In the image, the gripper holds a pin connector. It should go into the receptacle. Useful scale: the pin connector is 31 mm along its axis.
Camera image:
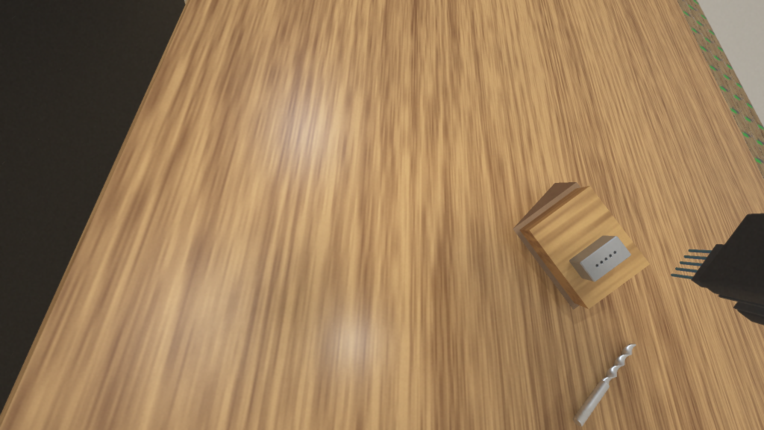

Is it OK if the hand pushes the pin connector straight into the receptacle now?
No. Twist the pin connector 17° clockwise, as seen from its rear end. Move the pin connector 2.7 mm toward the bottom of the picture and 2.4 mm further from the camera. Then guide it straight in.
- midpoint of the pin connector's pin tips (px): (681, 262)
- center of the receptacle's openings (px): (606, 259)
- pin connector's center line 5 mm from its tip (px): (698, 264)
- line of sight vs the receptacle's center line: 40°
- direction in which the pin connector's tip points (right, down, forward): [0.04, 0.06, 1.00]
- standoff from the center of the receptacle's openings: 32.3 mm
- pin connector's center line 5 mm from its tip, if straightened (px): (698, 265)
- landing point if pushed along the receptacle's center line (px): (601, 252)
